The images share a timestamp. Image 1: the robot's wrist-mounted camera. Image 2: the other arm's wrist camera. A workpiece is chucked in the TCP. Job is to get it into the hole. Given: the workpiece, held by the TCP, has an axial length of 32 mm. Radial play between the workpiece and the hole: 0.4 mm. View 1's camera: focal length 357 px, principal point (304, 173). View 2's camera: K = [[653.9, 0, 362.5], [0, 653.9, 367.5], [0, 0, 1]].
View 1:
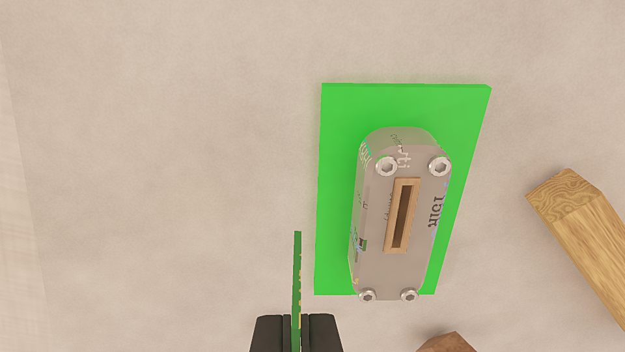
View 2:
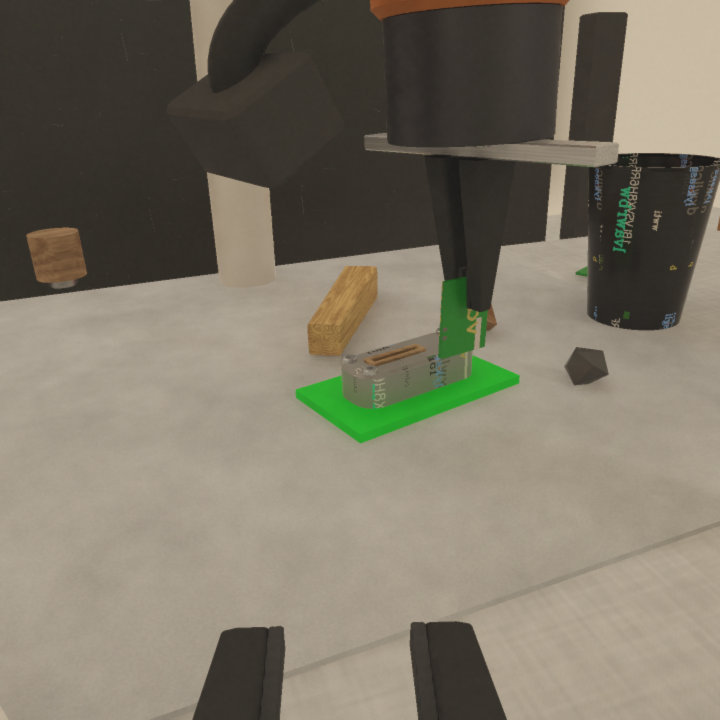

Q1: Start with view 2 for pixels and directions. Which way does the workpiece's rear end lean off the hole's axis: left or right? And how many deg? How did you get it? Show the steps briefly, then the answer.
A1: Leading end at (461, 352)
20 mm back along its center line: (465, 306)
If it were straight, that would be at (463, 306)
The difference has a component of 1.5 px right
At about 2.52 px/mm, that's 1.5 / 2.52 = 0.6 mm
Its rear end leans asin(0.6 / 20) = 2° that way, so its leading end points left
Answer: 2° right
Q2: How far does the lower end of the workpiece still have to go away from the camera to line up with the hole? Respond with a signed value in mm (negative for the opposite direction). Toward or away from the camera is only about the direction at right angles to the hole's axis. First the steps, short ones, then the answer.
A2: View 2: leading end at (461, 352), hole at (395, 353)
View 1: leading end at (297, 260), hole at (401, 219)
Let g be the gap along the axis, d the offset away from view 2's camera, and s the offset to the right in view 2
s ≈ 28.5 mm
In view 2 it looks 0.1 mm out along the axis: 0.92 g + 0.38 d - 0.02 s = 0.1
In view 1 it looks 0.7 mm out along the axis: 0.65 g + 0.7 d + 0.31 s = 0.7
Solving: g = 9.0 mm, d = -19.9 mm
Answer: +19.9
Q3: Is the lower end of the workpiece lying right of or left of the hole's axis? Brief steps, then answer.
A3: Leading end at (461, 352), hole at (395, 353)
Gap along the axis ≈ 8.8 mm
Pushed straight in, it lands at (461, 371)
Its miss has a component of 65.9 px right
Scale that way ≈ 2.32 px/mm
Offset = 65.9 / 2.32 = 28.4 mm
Answer: Right
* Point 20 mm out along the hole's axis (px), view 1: (420, 264)
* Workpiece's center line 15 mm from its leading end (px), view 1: (296, 300)
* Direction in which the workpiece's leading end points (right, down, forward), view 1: [0.00, -0.52, 0.85]
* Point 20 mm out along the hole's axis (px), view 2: (395, 311)
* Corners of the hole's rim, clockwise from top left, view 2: (371, 359), (414, 345), (419, 347), (374, 361)
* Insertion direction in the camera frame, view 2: [0.03, 0.91, 0.40]
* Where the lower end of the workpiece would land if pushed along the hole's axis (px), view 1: (297, 241)
